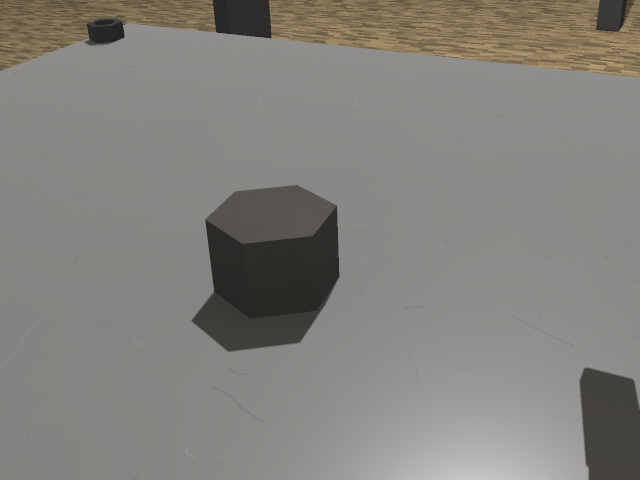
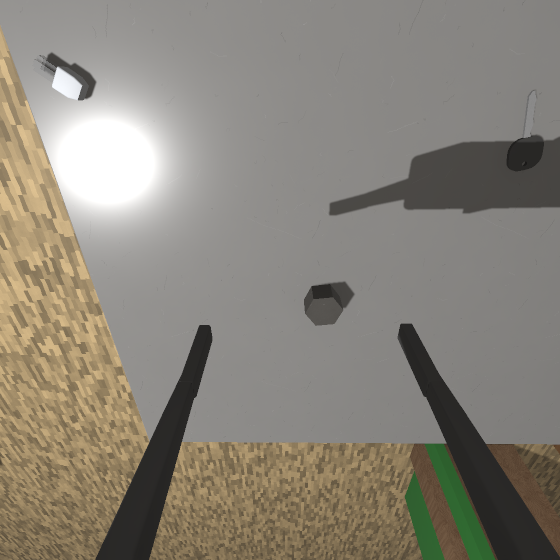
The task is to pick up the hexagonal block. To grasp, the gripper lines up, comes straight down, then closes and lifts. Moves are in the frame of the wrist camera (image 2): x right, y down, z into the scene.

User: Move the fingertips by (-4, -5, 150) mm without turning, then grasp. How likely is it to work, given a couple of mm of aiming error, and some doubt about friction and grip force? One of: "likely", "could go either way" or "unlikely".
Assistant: could go either way

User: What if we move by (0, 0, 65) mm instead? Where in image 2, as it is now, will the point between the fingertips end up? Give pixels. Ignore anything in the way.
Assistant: (298, 318)

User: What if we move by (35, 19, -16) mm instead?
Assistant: (374, 373)
